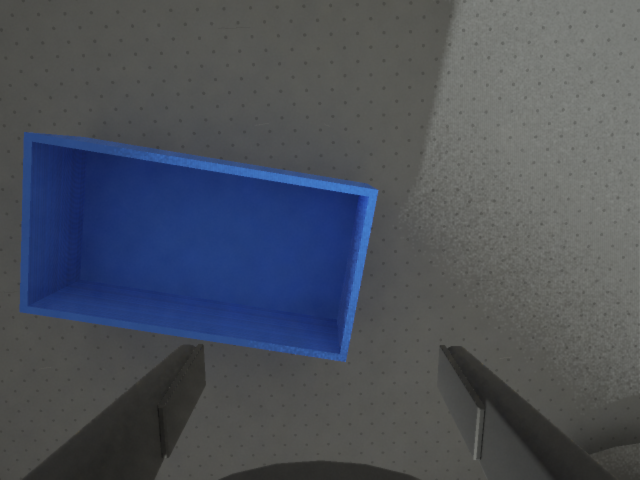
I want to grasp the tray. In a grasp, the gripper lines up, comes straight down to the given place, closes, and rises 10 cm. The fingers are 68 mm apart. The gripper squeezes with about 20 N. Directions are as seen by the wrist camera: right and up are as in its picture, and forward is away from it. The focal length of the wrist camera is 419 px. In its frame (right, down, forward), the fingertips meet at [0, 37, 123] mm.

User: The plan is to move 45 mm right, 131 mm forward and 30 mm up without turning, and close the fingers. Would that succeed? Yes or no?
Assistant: Yes

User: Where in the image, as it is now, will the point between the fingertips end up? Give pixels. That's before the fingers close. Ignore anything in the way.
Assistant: [394, 250]
